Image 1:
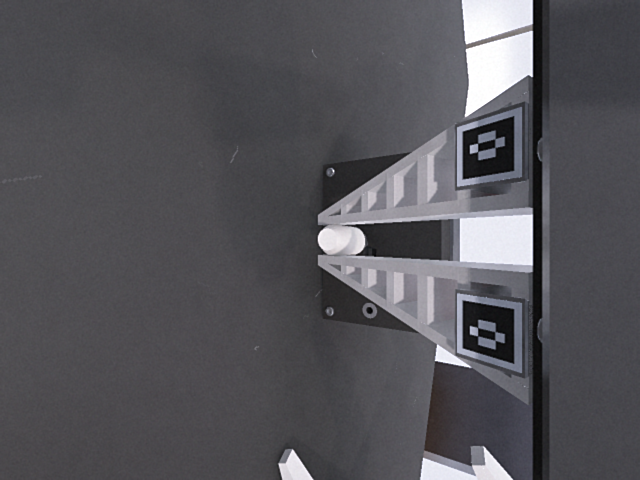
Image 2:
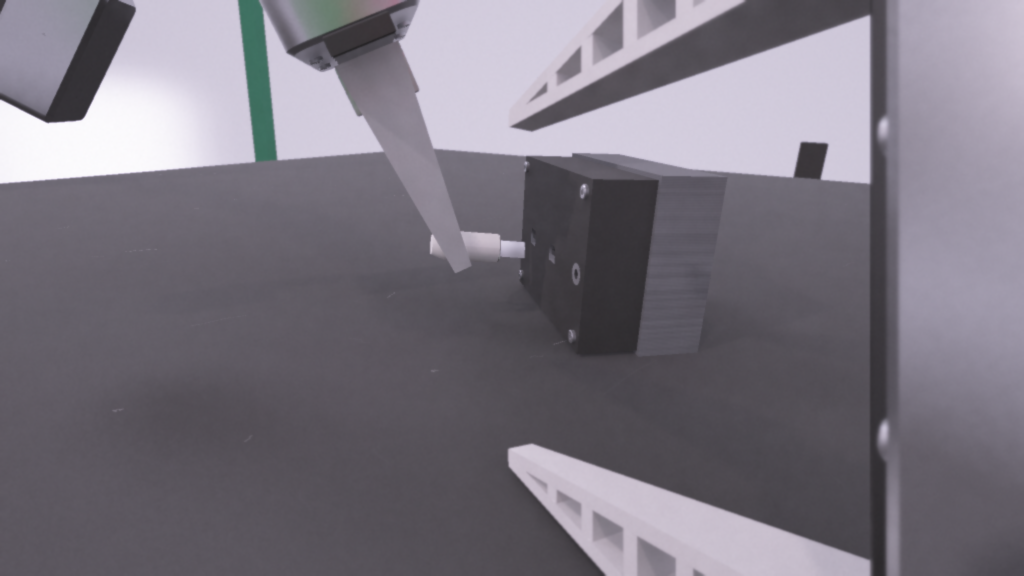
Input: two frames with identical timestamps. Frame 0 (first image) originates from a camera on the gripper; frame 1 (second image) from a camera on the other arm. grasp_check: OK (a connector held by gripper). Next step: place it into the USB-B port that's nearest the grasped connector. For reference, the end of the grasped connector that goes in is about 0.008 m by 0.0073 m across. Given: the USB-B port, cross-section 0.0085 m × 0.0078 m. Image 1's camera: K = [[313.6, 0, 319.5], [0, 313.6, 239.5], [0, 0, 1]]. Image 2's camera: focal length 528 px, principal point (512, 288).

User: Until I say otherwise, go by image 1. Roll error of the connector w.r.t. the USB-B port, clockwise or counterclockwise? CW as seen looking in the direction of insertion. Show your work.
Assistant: Across its leading end, its midline runs from (358, 234) to (362, 248)
Matched to the USB-B port, that would run from (360, 233) to (360, 248)
So it's rolled about 16° counterclockwise
So: Counterclockwise
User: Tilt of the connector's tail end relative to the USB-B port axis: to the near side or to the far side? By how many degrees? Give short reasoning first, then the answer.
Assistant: Leading end at (360, 241)
30 mm back along its center line: (338, 240)
If it were straight, that would be at (334, 241)
The difference has a component of 4.6 px to the near side
At about 1.93 px/mm, that's 4.6 / 1.93 = 2.4 mm
Its tail end leans asin(2.4 / 30) = 5° that way, so its leading end points to the far side
So: 5 deg to the near side
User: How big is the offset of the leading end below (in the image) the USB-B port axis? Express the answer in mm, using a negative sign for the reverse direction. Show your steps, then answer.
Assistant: Leading end at (360, 241), USB-B port at (369, 254)
Gap along the axis ≈ 11.9 mm
Pushed straight in, it lands at (369, 241)
Its miss has a component of 12.8 px toward the top of the picture
Scale that way ≈ 1.74 px/mm
Offset = 12.8 / 1.74 = 7.4 mm
So: -7.4
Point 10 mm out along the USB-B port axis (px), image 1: (362, 254)
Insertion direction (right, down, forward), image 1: [0.52, 0.01, 0.85]
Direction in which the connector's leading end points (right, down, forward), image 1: [0.45, 0.02, 0.89]
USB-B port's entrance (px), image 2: (552, 253)
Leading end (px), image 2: (523, 250)
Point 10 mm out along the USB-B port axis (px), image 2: (531, 253)
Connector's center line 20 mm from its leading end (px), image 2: (480, 247)
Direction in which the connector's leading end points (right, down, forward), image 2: [0.97, 0.05, 0.24]
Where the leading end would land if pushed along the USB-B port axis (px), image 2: (547, 250)
